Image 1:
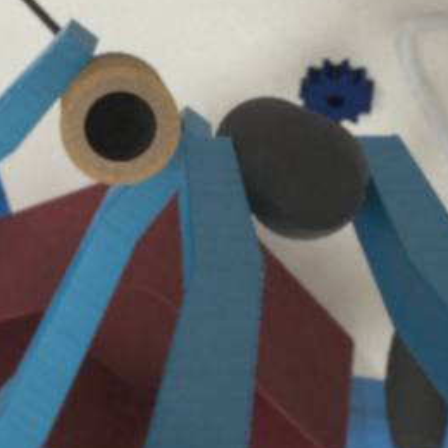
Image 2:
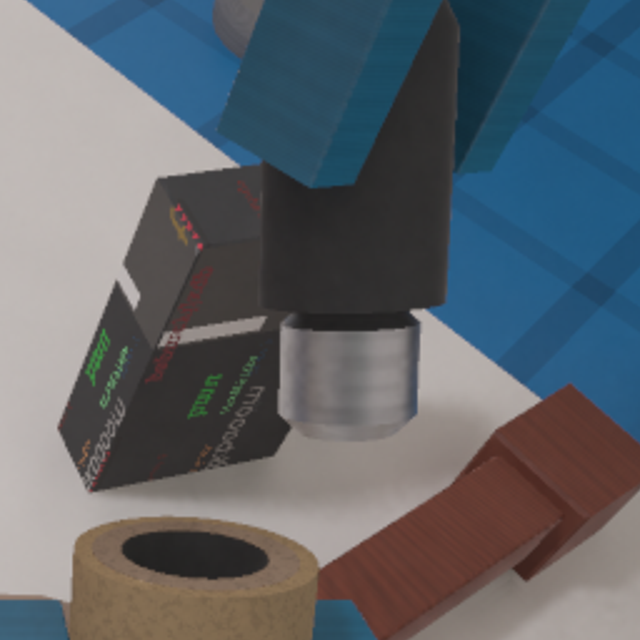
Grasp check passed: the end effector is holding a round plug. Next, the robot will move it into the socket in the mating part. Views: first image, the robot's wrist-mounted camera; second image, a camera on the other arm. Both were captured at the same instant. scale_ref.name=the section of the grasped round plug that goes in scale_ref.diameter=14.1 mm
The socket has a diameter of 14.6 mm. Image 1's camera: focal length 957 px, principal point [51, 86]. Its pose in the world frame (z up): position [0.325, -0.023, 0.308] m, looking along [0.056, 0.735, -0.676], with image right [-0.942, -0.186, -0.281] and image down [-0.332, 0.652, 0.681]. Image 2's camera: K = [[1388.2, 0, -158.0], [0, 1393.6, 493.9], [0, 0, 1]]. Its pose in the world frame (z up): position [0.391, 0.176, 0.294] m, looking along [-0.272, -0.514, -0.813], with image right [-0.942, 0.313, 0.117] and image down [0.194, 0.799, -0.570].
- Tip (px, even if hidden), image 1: [250, 138]
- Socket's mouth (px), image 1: [120, 126]
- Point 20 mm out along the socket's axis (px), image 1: [126, 150]
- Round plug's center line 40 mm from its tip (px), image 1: [303, 176]
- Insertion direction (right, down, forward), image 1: [0.01, -0.17, 0.98]
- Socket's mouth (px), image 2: [194, 553]
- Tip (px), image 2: [346, 432]
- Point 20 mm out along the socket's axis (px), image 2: [209, 358]
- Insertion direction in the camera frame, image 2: [0.00, 0.95, 0.30]
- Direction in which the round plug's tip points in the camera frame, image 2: [0.05, 0.97, 0.23]
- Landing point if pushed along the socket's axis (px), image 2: [337, 509]
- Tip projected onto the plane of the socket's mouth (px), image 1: [242, 128]
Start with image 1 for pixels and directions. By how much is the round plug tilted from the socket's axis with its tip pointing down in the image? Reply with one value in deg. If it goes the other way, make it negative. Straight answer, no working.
5
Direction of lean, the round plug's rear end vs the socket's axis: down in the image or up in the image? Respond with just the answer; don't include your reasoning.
Up
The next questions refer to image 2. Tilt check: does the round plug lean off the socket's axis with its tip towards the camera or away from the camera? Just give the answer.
Towards
